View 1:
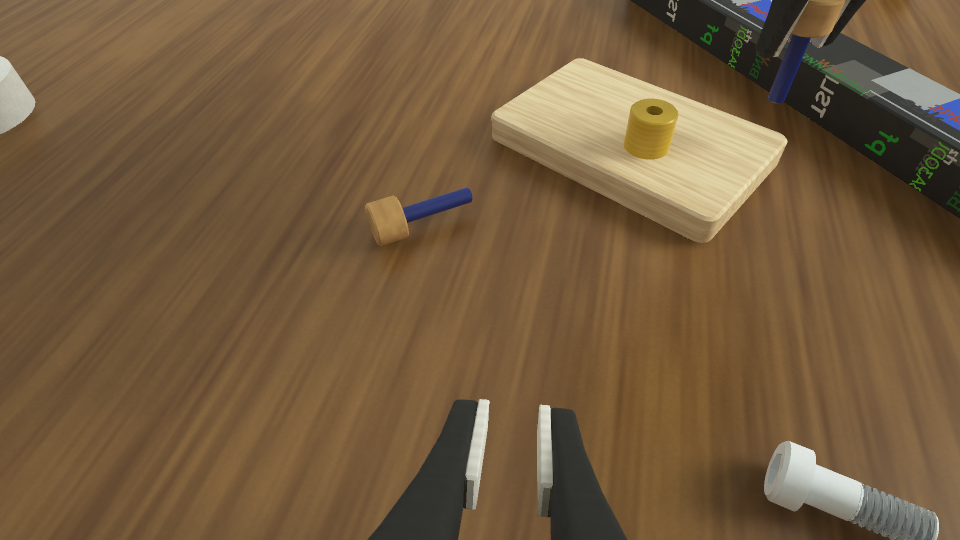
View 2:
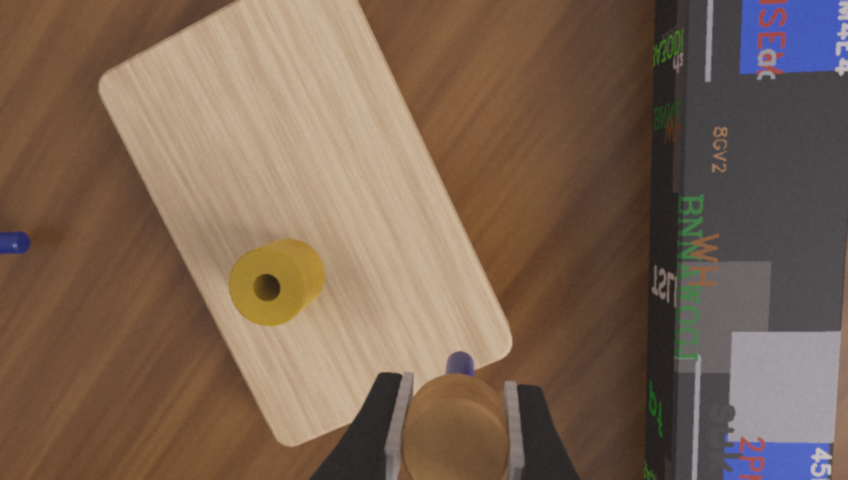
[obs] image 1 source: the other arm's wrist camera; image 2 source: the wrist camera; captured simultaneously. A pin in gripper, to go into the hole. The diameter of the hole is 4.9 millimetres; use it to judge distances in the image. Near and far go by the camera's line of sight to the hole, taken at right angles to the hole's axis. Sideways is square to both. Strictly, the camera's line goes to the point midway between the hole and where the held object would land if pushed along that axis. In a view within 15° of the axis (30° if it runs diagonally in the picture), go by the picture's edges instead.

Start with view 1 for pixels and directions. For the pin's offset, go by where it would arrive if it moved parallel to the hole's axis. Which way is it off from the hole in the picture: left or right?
Right
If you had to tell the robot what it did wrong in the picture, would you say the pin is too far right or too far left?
I'd say it's too far right.
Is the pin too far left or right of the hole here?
right
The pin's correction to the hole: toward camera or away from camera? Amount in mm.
Toward camera, 16.3 mm.
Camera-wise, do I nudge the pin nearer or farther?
nearer
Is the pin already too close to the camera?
No
